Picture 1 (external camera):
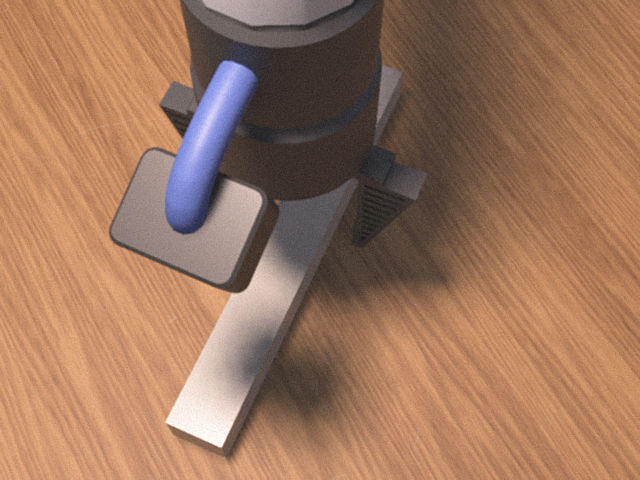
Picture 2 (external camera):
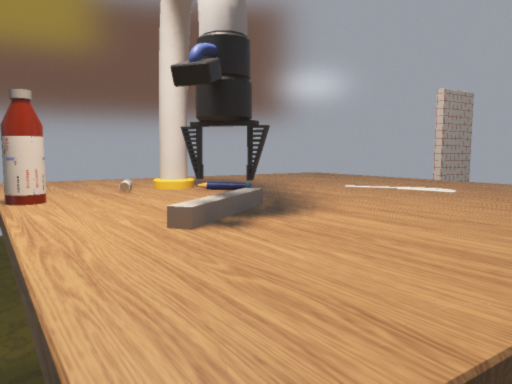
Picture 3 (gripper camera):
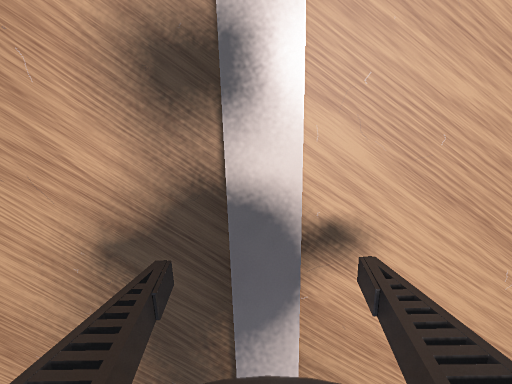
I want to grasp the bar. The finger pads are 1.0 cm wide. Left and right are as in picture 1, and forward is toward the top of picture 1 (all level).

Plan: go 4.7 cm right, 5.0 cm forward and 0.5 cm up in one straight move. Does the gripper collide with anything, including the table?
No
